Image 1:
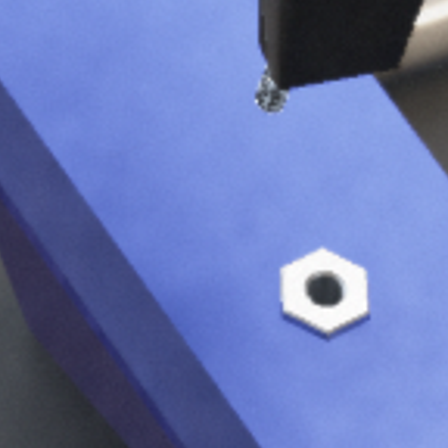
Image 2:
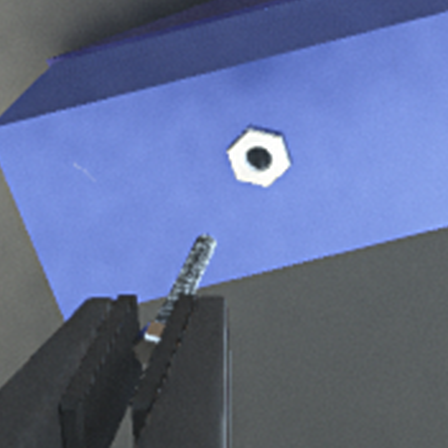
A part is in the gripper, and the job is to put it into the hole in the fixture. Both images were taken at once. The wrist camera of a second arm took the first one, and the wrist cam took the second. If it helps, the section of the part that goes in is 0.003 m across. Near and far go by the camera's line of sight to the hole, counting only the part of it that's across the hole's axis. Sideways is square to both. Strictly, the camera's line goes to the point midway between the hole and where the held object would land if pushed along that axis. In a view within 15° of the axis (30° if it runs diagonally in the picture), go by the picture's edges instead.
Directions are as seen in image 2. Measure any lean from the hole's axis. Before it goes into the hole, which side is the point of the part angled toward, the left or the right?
It's angled toward the right.
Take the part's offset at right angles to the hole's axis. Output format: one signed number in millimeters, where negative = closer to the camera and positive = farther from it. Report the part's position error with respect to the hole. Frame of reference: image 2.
-7.5
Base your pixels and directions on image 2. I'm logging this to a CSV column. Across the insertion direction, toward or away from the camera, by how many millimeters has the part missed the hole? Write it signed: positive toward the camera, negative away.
7.5
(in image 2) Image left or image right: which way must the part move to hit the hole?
Image right
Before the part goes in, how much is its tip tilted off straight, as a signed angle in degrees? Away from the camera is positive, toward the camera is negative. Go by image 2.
-10°
